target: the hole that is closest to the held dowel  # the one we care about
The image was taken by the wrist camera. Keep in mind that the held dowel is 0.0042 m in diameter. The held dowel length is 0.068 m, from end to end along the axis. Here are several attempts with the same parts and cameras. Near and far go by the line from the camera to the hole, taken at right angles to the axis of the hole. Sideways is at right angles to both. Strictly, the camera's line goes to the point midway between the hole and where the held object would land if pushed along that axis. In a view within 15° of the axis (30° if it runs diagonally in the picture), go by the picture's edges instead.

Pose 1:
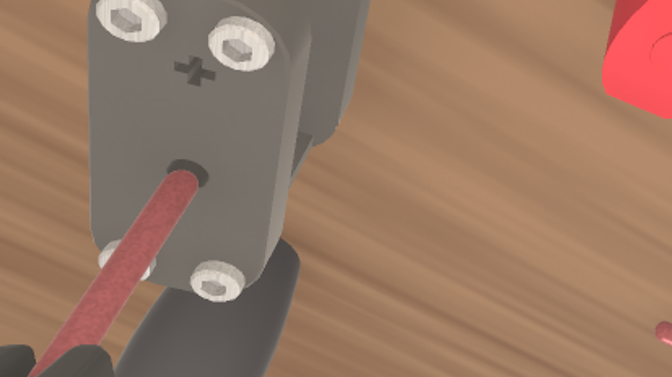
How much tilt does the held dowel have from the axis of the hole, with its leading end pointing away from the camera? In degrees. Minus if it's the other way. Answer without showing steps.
0

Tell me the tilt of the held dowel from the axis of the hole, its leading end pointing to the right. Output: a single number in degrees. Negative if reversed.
0

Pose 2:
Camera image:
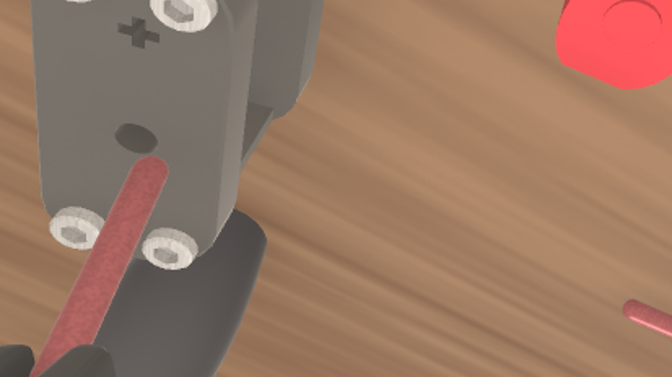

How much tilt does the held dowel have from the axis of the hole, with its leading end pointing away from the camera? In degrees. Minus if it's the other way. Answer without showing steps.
0

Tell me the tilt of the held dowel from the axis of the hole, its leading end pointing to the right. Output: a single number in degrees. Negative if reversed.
-8

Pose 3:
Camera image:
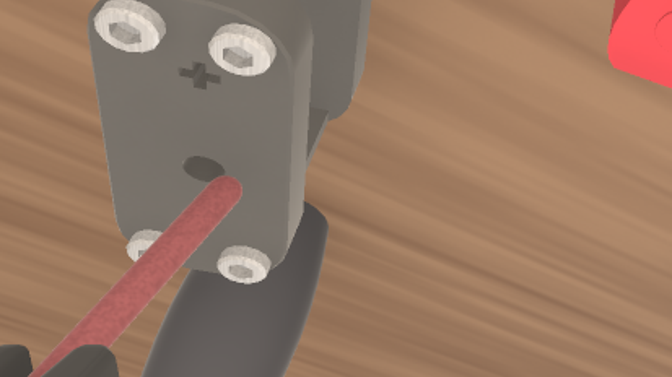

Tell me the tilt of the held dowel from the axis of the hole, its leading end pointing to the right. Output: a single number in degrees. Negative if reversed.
+13

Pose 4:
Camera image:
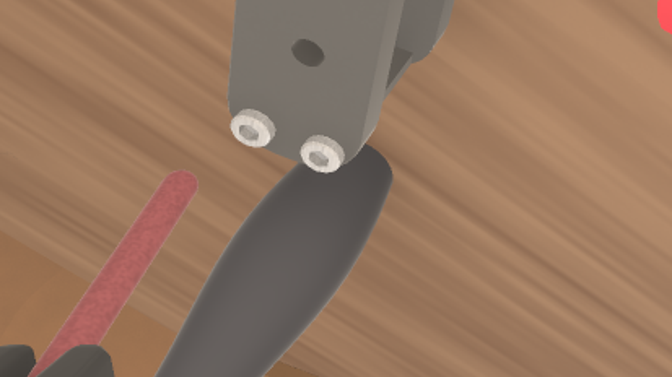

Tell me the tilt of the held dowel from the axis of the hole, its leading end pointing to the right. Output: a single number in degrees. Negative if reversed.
-7

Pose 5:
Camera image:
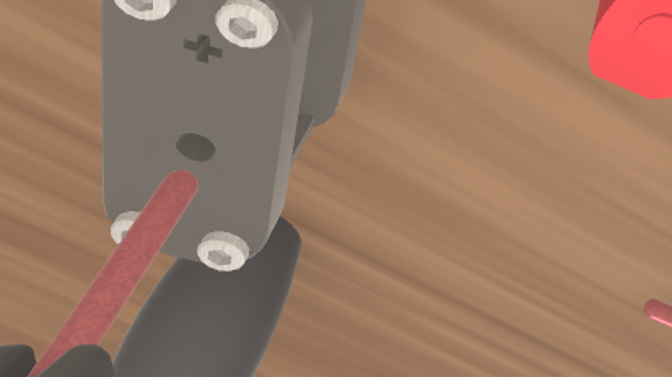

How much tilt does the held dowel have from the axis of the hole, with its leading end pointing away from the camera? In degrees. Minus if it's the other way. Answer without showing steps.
0

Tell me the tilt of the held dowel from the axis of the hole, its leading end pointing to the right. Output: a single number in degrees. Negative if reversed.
0
